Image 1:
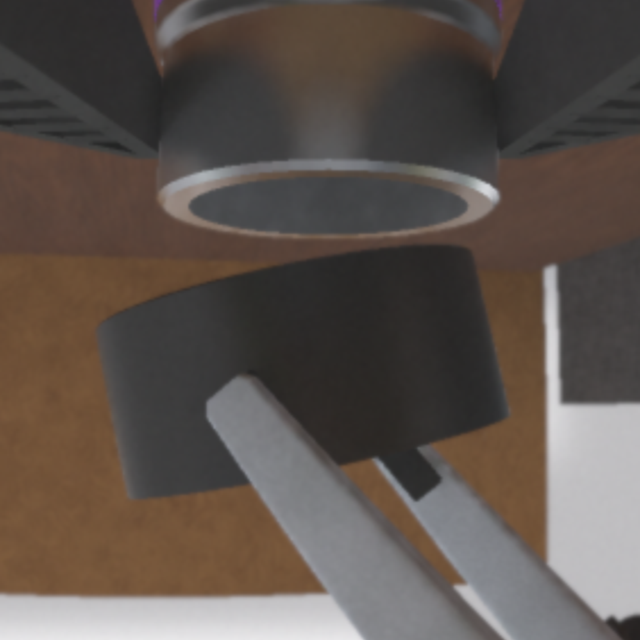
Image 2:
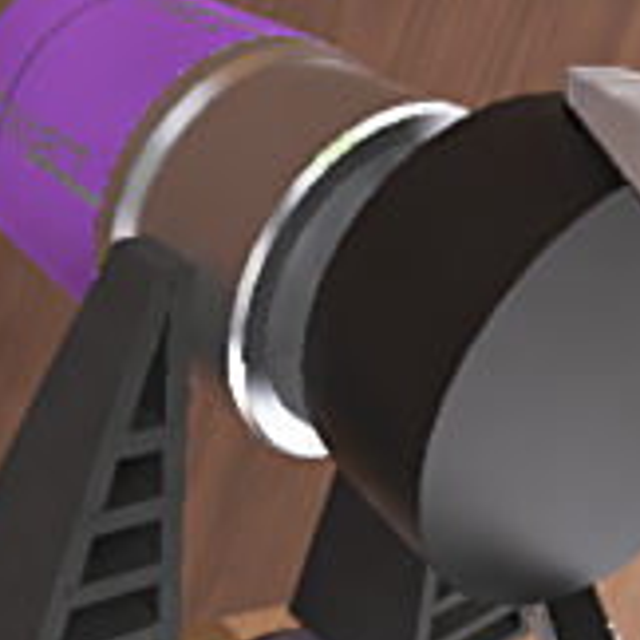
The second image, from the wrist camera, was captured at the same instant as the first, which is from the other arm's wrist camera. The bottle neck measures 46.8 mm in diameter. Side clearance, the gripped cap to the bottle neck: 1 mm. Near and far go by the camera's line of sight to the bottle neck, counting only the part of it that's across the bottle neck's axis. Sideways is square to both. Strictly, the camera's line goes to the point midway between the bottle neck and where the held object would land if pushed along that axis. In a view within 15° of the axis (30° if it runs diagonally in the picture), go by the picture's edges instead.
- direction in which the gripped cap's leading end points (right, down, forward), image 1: [-0.21, -0.97, 0.15]
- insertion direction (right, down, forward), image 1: [0.00, -0.99, 0.13]
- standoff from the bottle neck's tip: 11.6 mm
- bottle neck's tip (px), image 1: (328, 210)

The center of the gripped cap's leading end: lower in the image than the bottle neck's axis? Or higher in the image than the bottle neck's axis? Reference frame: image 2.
higher

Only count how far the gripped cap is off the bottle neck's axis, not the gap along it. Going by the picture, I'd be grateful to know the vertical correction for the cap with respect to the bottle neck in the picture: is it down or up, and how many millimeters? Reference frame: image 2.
Down, 4.5 mm

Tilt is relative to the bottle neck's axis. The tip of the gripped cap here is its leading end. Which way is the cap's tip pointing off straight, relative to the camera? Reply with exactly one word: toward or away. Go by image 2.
away
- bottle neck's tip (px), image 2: (392, 292)
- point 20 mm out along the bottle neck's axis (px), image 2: (522, 363)
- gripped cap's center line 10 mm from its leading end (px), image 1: (299, 367)
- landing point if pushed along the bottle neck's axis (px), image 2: (429, 270)
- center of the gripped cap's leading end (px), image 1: (284, 295)

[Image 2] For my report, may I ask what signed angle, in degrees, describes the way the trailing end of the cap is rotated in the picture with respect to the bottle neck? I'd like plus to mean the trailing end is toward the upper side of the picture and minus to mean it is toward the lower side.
-6°

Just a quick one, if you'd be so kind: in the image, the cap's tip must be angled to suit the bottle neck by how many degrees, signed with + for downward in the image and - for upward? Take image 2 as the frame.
+6°
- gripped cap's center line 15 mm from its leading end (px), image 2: (587, 367)
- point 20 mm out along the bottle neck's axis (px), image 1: (328, 356)
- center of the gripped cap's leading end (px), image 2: (501, 307)

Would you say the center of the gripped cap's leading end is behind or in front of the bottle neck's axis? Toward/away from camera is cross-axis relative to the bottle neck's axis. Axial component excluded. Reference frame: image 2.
behind

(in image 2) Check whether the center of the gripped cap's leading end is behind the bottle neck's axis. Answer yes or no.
yes
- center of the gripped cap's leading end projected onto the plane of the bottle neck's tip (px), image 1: (285, 213)

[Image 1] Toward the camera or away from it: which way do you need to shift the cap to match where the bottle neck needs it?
Toward

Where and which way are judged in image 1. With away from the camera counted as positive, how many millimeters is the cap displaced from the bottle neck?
2.1 mm
